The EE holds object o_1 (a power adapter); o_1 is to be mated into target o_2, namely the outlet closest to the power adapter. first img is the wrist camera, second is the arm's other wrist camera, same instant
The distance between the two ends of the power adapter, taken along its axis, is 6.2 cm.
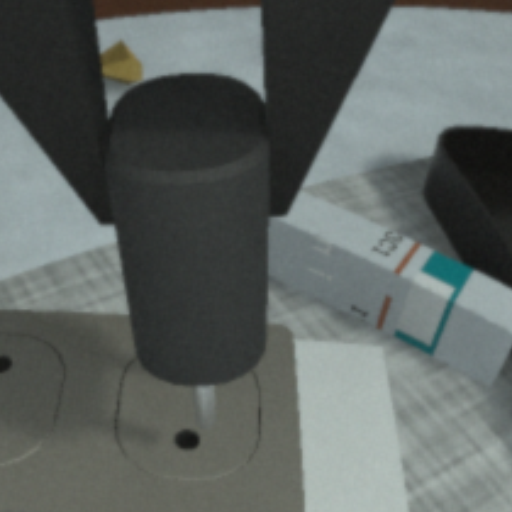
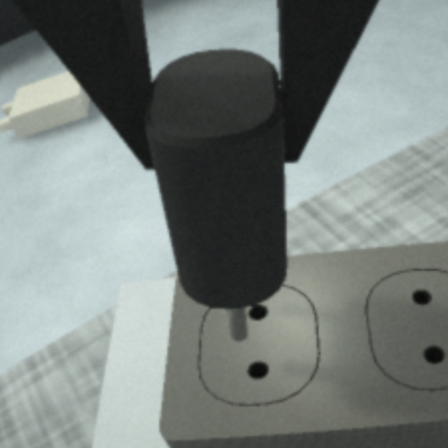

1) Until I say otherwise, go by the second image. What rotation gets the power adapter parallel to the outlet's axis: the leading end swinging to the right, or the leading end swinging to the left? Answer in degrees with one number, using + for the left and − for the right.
-5.9

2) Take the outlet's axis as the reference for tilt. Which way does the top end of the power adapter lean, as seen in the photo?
Right

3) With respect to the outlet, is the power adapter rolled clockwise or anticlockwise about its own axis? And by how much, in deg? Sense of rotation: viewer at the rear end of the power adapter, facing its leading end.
anticlockwise, 1.4 degrees

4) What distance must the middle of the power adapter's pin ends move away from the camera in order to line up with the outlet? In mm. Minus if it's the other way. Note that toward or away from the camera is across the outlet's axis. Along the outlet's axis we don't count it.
-4
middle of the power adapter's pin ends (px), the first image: [205, 386]
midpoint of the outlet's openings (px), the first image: [188, 405]
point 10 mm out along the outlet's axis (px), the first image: [191, 375]
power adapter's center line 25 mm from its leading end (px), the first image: [199, 296]
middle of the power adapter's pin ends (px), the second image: [239, 305]
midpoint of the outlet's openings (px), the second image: [258, 340]
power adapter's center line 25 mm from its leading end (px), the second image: [230, 233]
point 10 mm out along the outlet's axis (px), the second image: [252, 316]
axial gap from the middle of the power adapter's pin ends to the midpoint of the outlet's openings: 11 mm
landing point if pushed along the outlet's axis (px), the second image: [246, 331]
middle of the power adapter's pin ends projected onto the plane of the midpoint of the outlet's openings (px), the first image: [202, 418]

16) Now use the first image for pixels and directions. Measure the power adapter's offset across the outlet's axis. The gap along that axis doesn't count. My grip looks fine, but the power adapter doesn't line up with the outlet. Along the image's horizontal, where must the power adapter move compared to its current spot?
To the left of it.

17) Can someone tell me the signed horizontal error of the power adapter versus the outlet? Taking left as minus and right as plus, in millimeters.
+3 mm

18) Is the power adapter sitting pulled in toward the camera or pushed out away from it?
Pulled in toward the camera, 3 mm.

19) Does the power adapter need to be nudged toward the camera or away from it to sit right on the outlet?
Away from it
